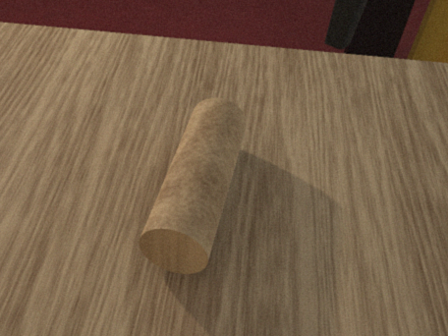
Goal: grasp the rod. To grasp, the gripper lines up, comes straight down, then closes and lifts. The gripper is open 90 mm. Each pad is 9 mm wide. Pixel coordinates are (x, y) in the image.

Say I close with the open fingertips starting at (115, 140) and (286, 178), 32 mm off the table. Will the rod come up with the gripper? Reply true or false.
false
